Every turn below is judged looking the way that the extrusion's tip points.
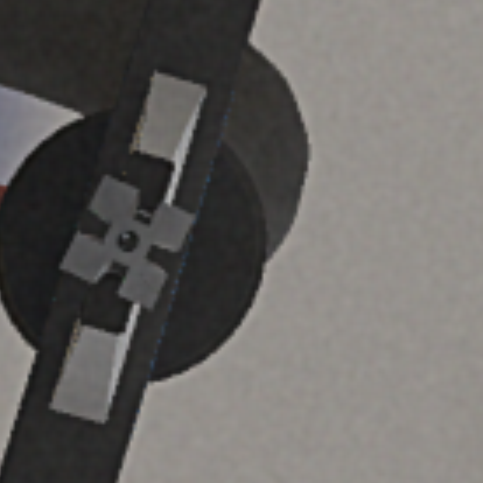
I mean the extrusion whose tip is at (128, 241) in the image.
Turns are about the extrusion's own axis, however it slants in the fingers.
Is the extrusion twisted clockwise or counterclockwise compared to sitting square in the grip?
counterclockwise
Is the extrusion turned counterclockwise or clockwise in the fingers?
counterclockwise
